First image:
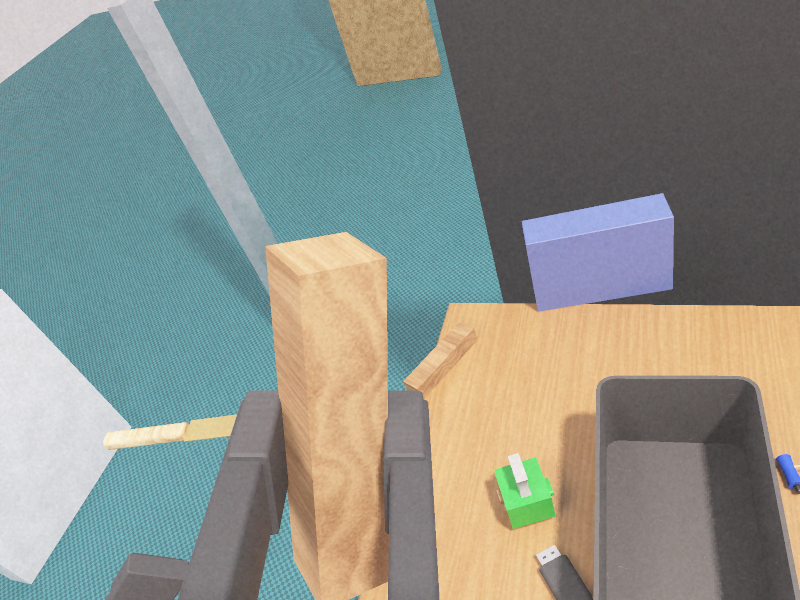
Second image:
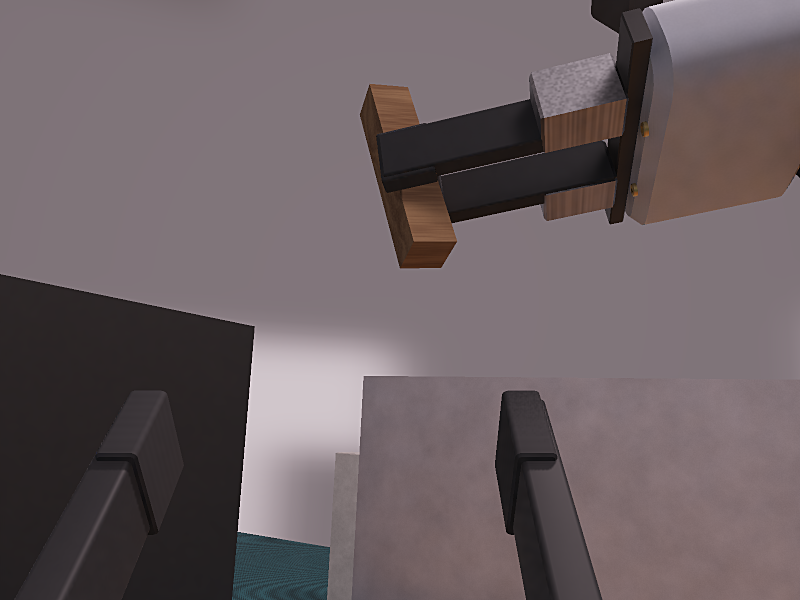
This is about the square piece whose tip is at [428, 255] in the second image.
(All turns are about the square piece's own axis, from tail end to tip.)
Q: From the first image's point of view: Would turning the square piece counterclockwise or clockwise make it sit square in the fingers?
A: Clockwise
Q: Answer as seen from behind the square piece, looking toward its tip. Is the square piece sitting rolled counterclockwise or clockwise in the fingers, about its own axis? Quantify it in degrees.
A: Counterclockwise, 30°
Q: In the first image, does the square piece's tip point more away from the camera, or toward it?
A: Away
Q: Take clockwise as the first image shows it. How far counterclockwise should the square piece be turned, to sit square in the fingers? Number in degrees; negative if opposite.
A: -30
